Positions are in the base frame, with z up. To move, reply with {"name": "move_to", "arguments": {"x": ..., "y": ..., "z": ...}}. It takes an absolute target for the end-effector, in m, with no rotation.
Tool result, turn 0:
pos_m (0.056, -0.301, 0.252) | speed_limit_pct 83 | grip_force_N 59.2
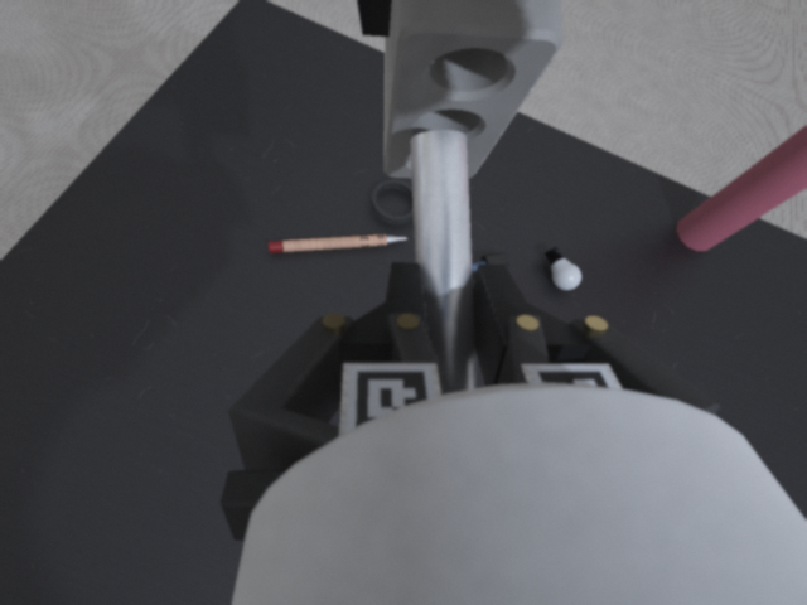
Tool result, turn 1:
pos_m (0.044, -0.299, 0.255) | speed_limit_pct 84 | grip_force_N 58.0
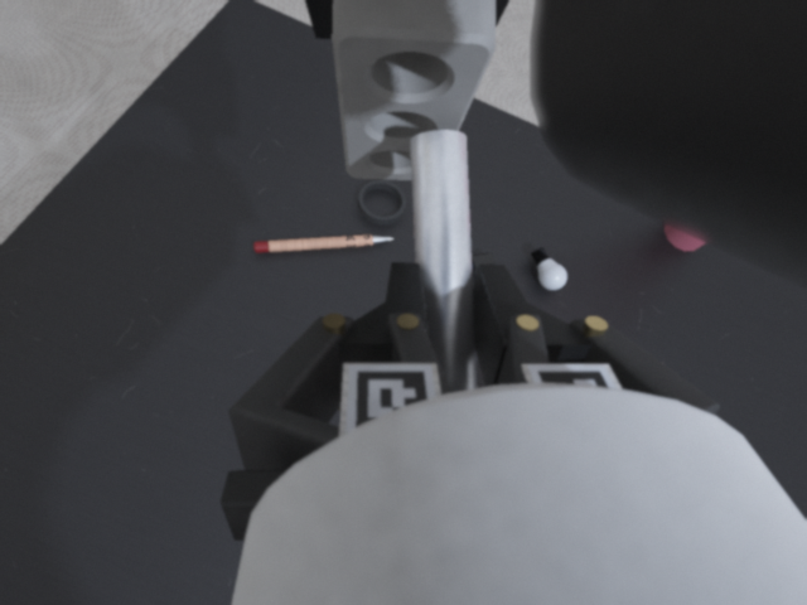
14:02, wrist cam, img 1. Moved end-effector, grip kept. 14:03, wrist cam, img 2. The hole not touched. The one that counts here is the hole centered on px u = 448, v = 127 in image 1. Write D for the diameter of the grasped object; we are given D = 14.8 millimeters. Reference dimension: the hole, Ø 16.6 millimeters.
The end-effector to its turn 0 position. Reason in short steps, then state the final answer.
Now at (0.044, -0.299, 0.255)
Move by (0.012, -0.002, -0.003)
x: 0.044 + 0.012 = 0.056
y: -0.299 - 0.002 = -0.301
z: 0.255 - 0.003 = 0.252
=> {"name": "move_to", "arguments": {"x": 0.056, "y": -0.301, "z": 0.252}}
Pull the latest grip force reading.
58.0 N
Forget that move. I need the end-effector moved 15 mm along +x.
{"name": "move_to", "arguments": {"x": 0.059, "y": -0.299, "z": 0.255}}
